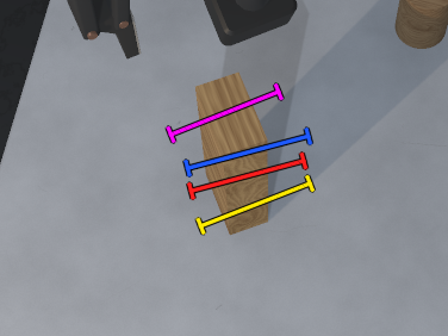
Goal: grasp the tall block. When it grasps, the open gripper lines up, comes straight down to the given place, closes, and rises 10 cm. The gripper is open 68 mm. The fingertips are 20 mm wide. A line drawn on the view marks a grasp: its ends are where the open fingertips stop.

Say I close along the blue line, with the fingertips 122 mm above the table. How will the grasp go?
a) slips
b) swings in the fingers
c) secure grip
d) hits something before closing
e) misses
e
